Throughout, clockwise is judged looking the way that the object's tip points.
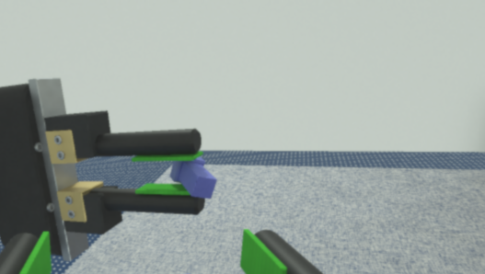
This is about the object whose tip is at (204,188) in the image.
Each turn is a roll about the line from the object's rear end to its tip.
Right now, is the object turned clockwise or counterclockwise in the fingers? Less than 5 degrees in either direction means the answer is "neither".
counterclockwise

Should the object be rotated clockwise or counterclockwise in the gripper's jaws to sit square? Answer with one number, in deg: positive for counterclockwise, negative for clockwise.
-18
